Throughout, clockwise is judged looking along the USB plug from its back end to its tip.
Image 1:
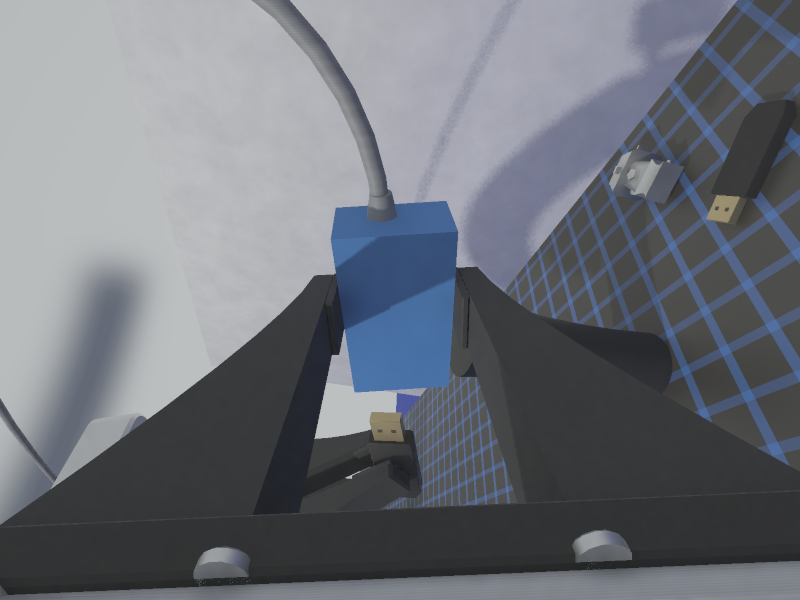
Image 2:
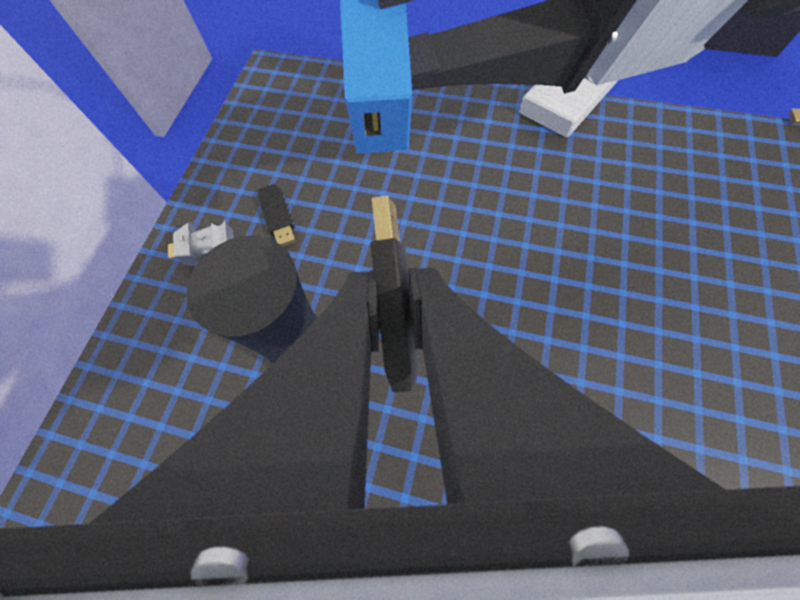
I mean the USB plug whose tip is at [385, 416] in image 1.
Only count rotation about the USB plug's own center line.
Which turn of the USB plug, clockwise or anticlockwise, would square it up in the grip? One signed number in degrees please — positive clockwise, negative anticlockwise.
+10
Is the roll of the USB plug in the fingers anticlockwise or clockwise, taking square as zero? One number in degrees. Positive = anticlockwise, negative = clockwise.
+10
